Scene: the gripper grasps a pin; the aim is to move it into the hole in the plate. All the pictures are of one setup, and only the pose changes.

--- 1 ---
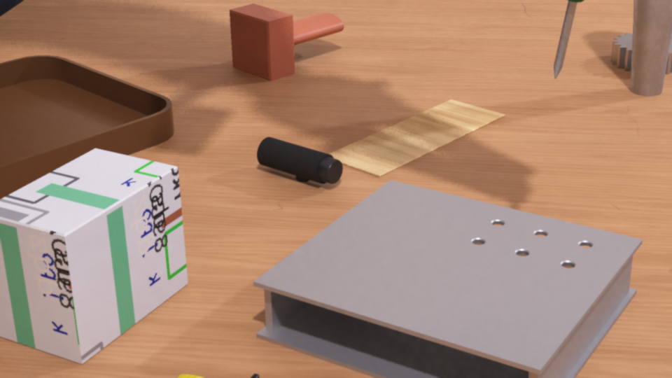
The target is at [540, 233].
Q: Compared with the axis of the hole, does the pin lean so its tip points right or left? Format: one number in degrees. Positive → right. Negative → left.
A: -8
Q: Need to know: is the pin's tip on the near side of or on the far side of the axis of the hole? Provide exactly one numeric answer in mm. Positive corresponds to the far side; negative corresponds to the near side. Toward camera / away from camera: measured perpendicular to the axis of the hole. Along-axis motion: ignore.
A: 10.8
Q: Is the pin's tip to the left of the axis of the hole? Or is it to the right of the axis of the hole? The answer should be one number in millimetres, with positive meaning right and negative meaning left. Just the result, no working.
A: 1.3
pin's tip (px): [555, 78]

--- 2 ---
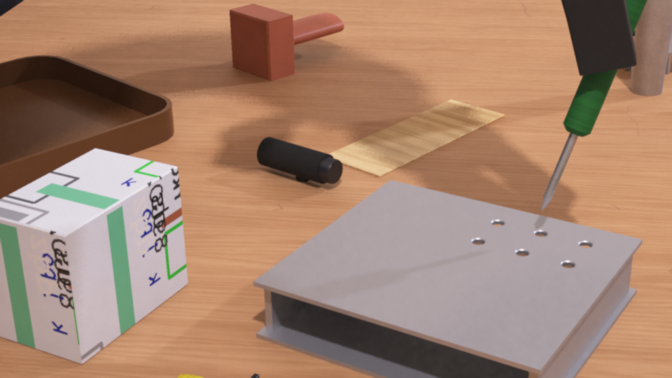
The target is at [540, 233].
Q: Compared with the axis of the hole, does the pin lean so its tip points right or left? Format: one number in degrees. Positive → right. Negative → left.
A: -18
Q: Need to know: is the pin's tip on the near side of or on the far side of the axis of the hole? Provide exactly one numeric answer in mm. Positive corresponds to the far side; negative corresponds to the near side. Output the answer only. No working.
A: -3.7
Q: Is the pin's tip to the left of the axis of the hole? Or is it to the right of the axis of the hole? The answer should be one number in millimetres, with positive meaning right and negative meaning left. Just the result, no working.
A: -0.1
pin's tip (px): [542, 209]

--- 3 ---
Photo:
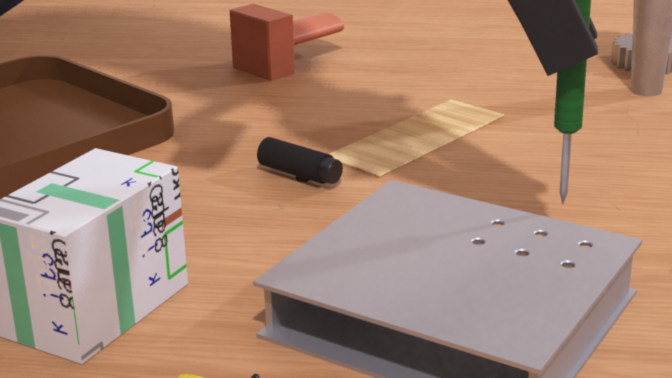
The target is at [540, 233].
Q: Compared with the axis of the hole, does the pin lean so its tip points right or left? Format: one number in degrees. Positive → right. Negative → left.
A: 1
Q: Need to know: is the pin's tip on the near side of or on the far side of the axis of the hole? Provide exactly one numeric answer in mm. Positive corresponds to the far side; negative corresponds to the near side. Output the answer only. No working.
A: 22.8
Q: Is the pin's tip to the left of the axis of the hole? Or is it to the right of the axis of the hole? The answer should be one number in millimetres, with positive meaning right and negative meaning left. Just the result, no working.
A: 7.5
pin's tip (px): [562, 204]

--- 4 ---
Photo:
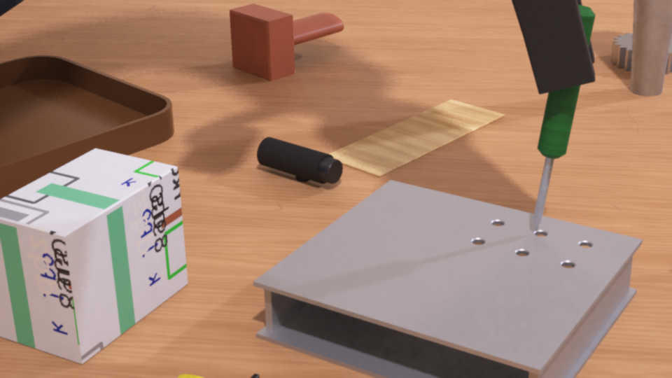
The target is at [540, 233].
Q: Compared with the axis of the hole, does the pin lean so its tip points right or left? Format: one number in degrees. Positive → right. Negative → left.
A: -7
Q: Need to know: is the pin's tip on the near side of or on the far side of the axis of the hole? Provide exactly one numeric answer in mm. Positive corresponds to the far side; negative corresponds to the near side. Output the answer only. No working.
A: -0.7
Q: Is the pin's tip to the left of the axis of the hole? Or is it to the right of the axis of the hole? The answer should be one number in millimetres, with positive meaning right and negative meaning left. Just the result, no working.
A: -2.3
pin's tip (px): [534, 231]

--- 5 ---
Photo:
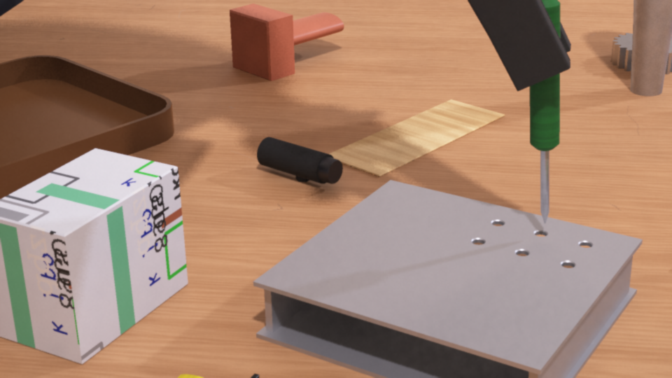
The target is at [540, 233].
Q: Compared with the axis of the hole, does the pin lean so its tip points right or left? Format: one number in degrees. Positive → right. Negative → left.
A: 4
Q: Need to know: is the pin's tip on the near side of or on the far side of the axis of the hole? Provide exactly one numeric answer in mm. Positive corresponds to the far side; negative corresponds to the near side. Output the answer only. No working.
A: -1.7
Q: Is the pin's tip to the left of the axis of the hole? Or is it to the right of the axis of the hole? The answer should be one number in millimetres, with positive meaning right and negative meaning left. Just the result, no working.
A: 1.3
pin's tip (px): [545, 223]

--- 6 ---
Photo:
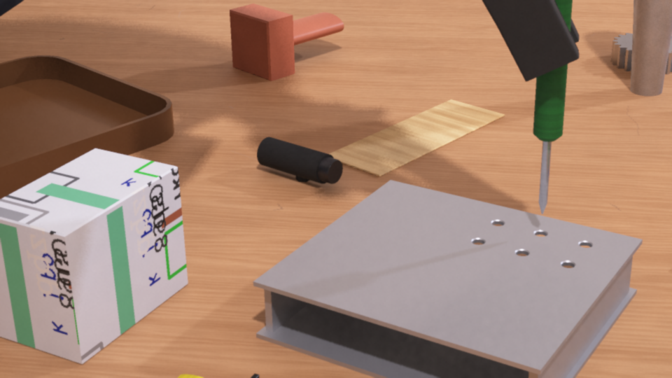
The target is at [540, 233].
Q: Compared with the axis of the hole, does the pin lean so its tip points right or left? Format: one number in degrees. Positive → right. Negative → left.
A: 0
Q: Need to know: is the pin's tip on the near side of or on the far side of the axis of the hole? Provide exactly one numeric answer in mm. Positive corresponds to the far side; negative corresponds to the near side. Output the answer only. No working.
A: 0.0
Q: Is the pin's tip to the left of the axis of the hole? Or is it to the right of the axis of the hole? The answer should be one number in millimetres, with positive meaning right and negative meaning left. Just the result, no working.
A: 0.0
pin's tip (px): [542, 214]
